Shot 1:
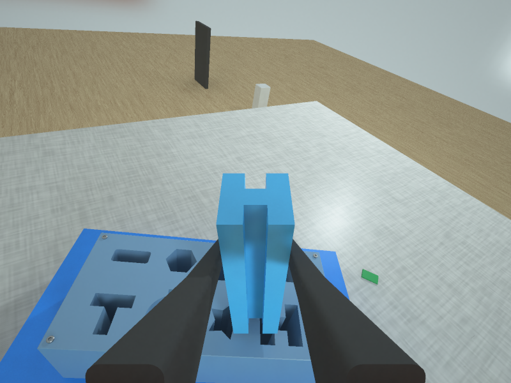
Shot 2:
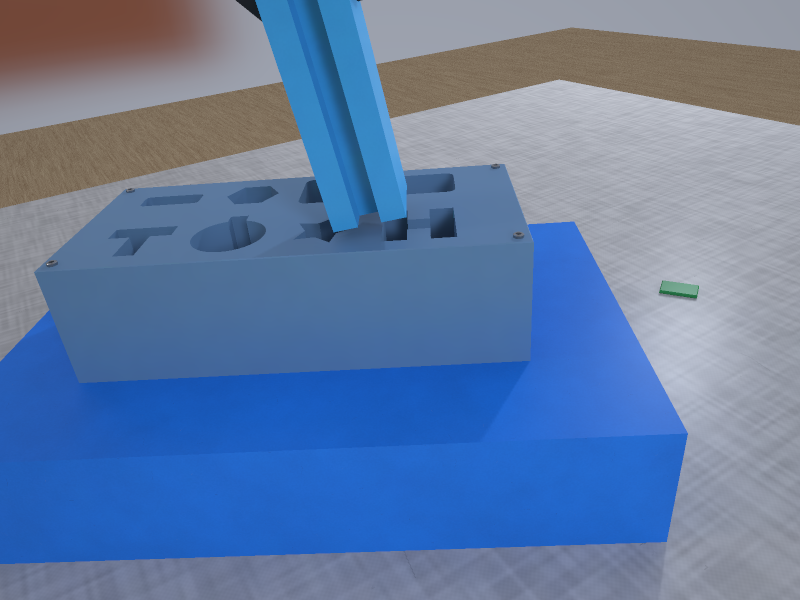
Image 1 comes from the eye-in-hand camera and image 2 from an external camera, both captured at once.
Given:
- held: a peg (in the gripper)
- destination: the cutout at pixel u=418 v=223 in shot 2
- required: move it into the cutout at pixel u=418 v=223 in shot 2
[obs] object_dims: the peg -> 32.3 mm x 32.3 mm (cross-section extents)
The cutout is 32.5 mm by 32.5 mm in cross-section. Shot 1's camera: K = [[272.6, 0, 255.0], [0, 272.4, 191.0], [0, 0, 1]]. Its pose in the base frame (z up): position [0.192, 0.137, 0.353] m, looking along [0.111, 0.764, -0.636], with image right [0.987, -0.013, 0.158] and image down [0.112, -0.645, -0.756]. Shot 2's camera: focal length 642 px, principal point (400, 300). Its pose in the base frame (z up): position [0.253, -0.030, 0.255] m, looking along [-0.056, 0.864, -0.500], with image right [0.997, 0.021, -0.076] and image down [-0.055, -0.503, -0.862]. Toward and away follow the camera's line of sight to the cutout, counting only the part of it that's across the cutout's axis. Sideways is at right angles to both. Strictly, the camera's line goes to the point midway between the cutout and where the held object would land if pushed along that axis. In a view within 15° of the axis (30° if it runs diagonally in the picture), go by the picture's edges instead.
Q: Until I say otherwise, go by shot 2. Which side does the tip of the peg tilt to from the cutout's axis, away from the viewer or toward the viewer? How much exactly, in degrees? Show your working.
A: Tip at (371, 207)
50 mm back along its center line: (339, 99)
If it were straight, that would be at (359, 94)
The difference has a component of 1.8 px toward the viewer
At about 0.55 px/mm, that's 1.8 / 0.55 = 3.3 mm
Its back end leans asin(3.3 / 50) = 4° that way, so its tip points away from the viewer
Answer: away, 4°

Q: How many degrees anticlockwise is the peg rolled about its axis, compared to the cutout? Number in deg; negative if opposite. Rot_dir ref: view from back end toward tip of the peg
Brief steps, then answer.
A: Across its tip, its midline runs from (337, 215) to (406, 200)
Matched to the cutout, that would run from (337, 215) to (406, 200)
So it's rolled about 0°
Answer: 0

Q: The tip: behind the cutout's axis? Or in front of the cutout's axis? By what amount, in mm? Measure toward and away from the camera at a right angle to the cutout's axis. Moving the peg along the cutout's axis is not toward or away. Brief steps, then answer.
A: Shot 2: tip at (371, 207), cutout at (418, 223)
Shot 1: tip at (255, 311), cutout at (280, 323)
Let g be the gap along the axis, d the offset away from shot 2's camera, and s the offset to the right in shot 2
s ≈ -20.4 mm
In shot 2 it looks 8.5 mm out along the axis: 0.92 g + 0.4 d + 0.02 s = 8.5
In shot 1 it looks -20.6 mm across the axis (right is positive): -0.55 d + 0.84 s = -20.6
Solving: g = 6.9 mm, d = 6.3 mm
Answer: behind, 6.3 mm

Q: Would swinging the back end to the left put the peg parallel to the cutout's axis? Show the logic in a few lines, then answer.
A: Tip at (371, 207)
50 mm back along its center line: (339, 99)
If it were straight, that would be at (359, 94)
The difference has a component of 19.9 px to the left
At about 2.45 px/mm, that's 19.9 / 2.45 = 8.1 mm
Its back end leans asin(8.1 / 50) = 9° that way, so its tip points to the right
Answer: no
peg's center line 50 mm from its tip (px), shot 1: (255, 280)
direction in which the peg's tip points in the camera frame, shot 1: [0.00, 0.71, 0.70]
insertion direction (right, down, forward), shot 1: [-0.16, 0.76, 0.64]
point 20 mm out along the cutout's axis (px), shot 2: (415, 180)
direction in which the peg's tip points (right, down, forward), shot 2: [0.23, 0.80, 0.55]
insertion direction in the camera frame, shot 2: [0.08, 0.86, 0.50]
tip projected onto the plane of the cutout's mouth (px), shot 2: (373, 222)
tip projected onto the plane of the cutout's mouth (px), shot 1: (254, 315)

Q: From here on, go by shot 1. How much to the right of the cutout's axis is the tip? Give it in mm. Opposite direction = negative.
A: -21.0

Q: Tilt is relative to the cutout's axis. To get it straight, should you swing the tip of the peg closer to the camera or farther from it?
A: closer
